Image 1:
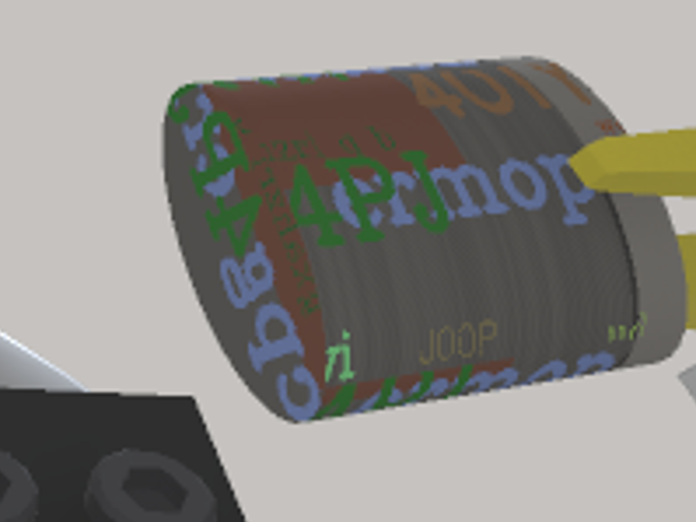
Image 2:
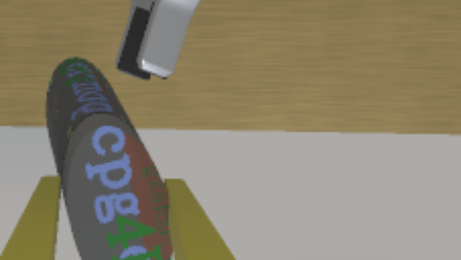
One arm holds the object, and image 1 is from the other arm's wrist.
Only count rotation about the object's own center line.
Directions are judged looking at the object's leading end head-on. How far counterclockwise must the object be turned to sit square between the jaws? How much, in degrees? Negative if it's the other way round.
13.4
